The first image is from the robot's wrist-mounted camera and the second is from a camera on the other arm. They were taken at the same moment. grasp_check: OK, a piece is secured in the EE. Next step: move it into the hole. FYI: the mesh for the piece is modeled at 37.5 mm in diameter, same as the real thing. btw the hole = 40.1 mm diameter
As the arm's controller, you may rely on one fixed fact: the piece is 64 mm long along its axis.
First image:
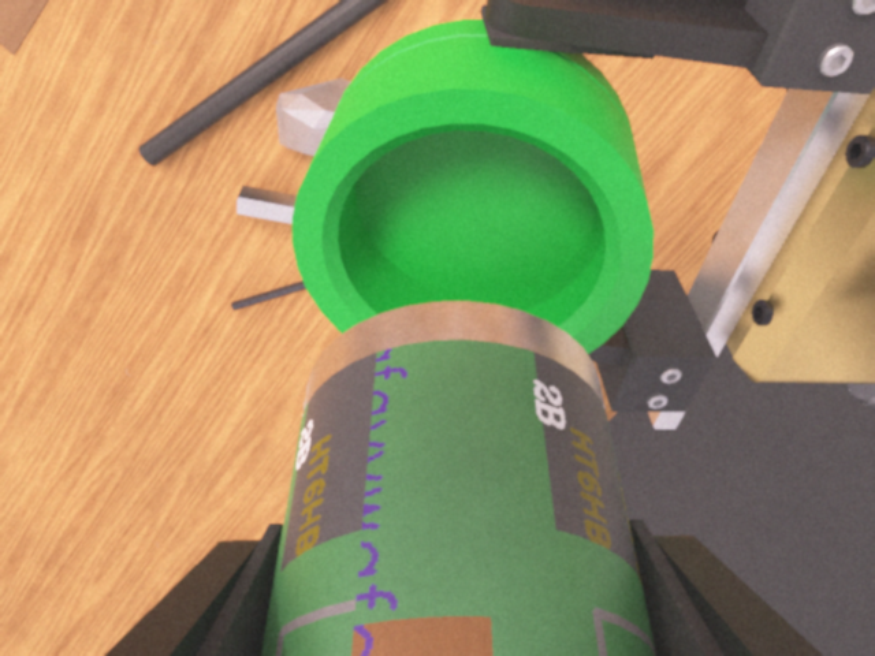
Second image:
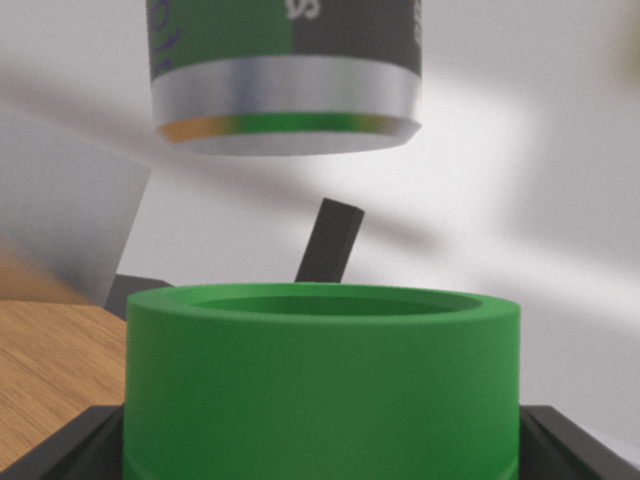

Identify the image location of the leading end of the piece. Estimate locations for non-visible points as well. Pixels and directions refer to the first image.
(453, 392)
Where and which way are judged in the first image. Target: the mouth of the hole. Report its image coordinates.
(468, 262)
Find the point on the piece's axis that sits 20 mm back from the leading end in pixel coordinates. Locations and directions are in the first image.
(455, 534)
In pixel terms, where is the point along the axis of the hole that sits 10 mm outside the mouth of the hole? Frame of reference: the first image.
(463, 306)
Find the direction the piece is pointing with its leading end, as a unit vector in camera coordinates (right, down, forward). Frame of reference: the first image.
[0.00, -0.73, 0.68]
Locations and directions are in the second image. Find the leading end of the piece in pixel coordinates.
(290, 147)
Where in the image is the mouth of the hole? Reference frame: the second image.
(323, 295)
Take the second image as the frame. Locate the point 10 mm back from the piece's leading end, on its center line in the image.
(288, 76)
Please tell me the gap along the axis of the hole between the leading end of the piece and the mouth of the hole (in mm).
21.3
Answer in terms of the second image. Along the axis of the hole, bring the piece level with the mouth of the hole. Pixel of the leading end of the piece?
(287, 294)
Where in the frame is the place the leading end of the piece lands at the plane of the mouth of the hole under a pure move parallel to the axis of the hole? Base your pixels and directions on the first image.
(464, 289)
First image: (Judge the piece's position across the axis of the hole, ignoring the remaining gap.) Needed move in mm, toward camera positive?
5.3 mm
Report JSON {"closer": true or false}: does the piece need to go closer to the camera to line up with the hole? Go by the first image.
{"closer": true}
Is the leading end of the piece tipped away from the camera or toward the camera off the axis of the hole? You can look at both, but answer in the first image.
Toward
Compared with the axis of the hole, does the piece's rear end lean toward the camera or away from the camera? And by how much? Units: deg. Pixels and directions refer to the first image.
3° away
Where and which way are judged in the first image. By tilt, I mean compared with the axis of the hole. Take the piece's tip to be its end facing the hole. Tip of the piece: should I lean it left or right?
Right.
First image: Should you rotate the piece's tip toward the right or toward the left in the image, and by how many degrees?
Toward the right, 6°
